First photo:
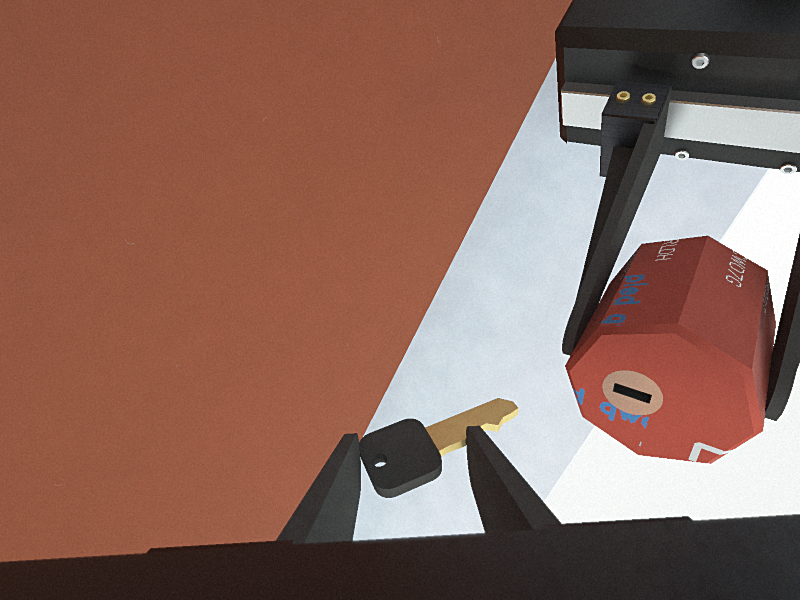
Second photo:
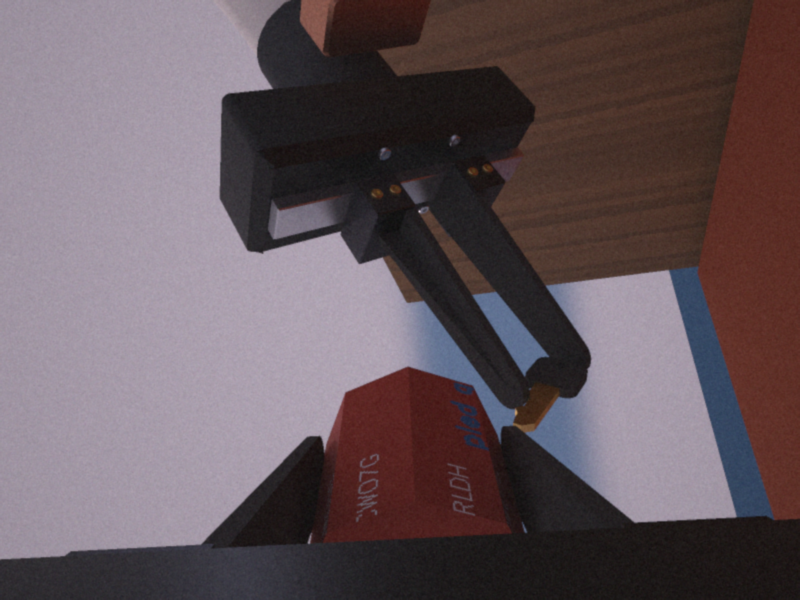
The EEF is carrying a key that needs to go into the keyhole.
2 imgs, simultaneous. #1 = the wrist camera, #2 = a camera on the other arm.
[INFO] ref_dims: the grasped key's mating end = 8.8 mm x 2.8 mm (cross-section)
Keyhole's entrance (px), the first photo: x=631, y=393
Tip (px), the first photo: x=515, y=407
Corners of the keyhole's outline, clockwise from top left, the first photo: x=614, y=382, x=652, y=394, x=649, y=403, x=612, y=391
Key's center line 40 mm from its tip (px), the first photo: x=382, y=463
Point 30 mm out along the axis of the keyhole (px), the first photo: x=598, y=479
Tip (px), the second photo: x=516, y=428
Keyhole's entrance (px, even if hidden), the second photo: x=431, y=435
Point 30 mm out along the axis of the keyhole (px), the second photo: x=425, y=376
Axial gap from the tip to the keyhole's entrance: 12 mm
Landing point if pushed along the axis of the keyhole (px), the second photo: x=525, y=454
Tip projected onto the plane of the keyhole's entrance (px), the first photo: x=531, y=381

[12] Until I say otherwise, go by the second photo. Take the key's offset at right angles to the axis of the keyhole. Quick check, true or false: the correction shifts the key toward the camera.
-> True

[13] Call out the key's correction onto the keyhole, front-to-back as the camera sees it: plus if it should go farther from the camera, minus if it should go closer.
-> -13 mm

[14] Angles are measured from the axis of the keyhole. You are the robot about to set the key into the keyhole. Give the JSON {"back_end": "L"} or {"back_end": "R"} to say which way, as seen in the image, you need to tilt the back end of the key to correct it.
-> {"back_end": "L"}

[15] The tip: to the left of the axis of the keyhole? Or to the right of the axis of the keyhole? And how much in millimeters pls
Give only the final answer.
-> Right, 25 mm

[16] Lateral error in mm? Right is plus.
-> 25 mm

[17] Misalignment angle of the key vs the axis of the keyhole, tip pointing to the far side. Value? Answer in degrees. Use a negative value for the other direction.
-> -10

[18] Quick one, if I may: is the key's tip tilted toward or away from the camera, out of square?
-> Toward

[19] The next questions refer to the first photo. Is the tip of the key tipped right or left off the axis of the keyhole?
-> Right
